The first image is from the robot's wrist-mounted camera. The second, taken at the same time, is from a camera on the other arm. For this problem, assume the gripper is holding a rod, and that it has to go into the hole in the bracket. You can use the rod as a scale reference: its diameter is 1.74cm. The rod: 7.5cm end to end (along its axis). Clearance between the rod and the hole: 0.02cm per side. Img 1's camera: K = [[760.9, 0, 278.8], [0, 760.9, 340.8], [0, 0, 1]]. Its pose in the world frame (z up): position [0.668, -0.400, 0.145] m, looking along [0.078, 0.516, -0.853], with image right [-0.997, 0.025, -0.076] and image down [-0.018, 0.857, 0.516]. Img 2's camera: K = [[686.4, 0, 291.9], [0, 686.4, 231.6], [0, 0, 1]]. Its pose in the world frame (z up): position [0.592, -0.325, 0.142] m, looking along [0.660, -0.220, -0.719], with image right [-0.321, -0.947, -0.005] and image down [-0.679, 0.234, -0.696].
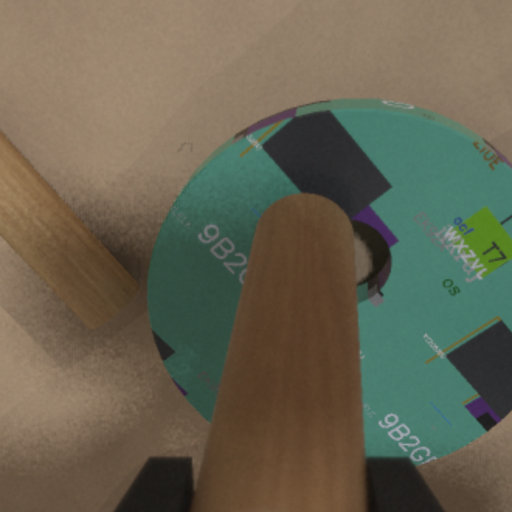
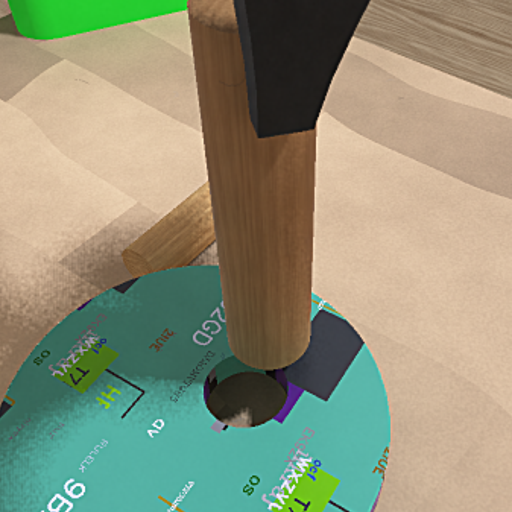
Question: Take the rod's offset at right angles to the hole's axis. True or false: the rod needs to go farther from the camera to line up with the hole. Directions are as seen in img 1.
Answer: True
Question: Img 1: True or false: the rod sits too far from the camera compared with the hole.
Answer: False
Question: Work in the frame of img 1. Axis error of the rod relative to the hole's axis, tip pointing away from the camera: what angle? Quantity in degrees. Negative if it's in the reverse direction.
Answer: 0.0
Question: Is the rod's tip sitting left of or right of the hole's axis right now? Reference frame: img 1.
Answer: left
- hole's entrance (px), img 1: (343, 263)
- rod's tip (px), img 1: (304, 240)
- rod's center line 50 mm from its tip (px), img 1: (289, 412)
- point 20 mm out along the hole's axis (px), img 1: (343, 315)
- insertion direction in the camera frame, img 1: [0.08, -0.52, 0.85]
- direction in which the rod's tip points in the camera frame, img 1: [0.06, -0.52, 0.85]
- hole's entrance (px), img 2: (245, 388)
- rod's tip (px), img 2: (269, 334)
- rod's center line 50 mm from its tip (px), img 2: (260, 150)
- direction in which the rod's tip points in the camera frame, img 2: [0.00, 0.69, 0.73]
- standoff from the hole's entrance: 6.8 mm
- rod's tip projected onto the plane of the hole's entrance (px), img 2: (269, 352)
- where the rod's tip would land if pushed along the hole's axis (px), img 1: (306, 225)
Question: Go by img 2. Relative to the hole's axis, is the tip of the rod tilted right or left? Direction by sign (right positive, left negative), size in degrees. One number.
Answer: -0.1
